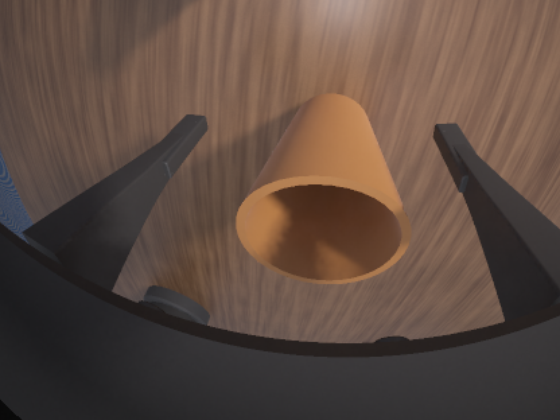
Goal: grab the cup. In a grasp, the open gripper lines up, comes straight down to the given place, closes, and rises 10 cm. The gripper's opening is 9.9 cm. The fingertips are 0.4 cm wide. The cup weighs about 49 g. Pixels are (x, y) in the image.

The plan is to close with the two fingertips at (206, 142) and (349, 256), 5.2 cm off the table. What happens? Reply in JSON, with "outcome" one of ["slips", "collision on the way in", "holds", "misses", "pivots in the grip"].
{"outcome": "slips"}
